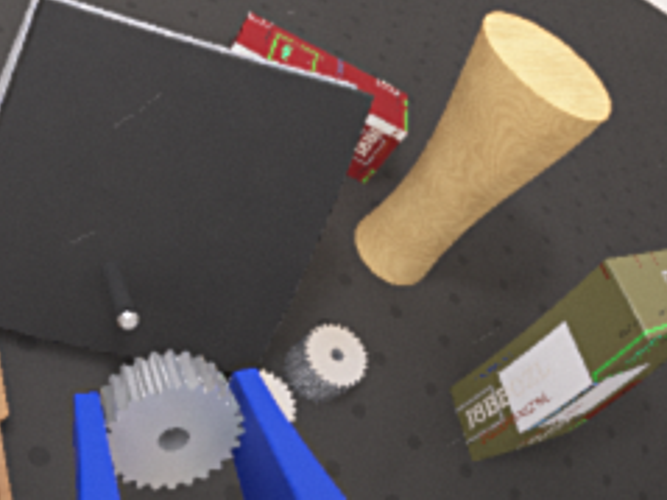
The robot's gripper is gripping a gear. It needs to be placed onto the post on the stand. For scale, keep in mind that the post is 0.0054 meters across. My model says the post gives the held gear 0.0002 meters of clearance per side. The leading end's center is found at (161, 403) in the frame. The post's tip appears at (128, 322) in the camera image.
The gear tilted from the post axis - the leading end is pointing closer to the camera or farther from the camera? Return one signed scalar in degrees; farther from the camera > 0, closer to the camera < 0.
5.8

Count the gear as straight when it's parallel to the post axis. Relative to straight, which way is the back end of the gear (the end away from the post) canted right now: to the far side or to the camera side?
Camera side

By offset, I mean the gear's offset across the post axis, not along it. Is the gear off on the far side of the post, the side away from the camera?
No

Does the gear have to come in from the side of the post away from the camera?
No

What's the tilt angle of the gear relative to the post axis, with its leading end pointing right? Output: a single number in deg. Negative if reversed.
1.2
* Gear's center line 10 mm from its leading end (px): (170, 428)
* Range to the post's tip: 18.5 cm
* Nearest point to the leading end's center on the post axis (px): (158, 409)
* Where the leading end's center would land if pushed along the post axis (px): (131, 317)
